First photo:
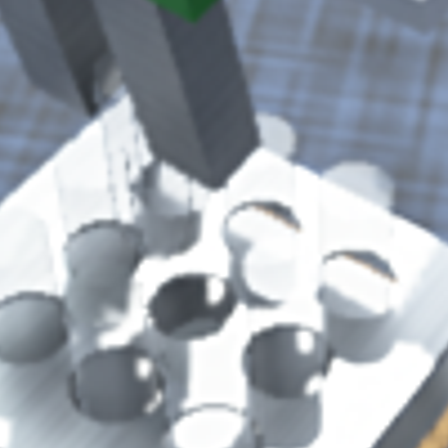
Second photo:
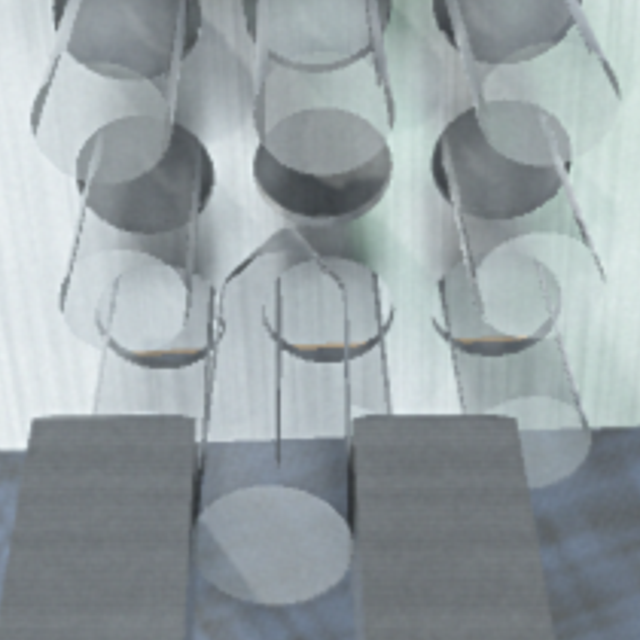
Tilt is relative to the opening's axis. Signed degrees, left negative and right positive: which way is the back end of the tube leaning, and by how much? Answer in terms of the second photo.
-2°
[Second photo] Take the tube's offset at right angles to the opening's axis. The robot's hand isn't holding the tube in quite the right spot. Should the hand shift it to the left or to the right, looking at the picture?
It should shift it to the right.
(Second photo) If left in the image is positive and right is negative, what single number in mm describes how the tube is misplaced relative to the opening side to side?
+4 mm
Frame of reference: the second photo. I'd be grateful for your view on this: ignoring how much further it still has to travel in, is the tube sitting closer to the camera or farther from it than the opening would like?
farther
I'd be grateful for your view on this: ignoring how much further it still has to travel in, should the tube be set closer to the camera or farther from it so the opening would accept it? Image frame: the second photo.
closer
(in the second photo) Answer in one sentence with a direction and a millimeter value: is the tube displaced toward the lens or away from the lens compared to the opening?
It is displaced 2 mm away from the lens.
